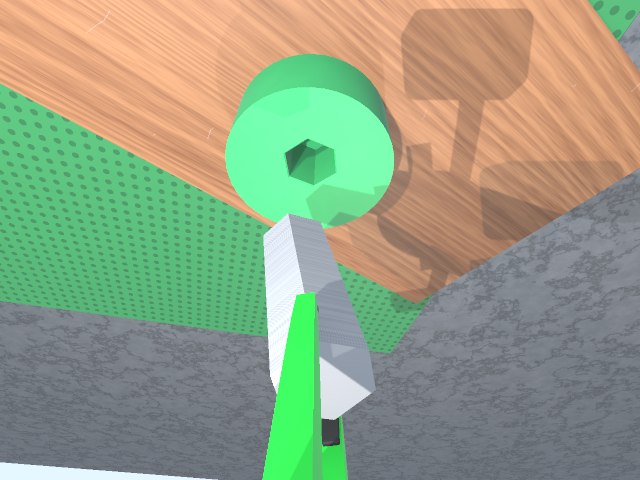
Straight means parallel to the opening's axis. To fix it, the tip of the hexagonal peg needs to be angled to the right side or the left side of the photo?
It needs to be angled to the right side.
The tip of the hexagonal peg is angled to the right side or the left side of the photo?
It is angled to the left side.
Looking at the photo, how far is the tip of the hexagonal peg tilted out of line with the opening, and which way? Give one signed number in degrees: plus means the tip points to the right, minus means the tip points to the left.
-8°
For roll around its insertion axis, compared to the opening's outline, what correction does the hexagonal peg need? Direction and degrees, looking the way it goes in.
Clockwise 4°
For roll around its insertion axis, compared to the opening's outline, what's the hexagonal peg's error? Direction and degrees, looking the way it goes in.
Counterclockwise 4°
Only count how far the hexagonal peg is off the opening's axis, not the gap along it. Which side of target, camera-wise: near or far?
Far.
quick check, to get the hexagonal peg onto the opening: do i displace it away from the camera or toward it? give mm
toward the camera, 4.2 mm
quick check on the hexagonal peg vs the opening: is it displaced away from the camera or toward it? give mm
away from the camera, 4.2 mm
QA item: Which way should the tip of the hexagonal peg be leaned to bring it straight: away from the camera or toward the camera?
The tip should be leaned 20° toward the camera.
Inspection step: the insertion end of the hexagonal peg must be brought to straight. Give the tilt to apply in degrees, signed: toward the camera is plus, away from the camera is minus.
20°
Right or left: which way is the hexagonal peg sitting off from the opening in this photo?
left
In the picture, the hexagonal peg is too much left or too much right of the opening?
Too much left
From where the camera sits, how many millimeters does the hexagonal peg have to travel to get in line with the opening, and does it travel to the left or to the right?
5.8 mm, to the right
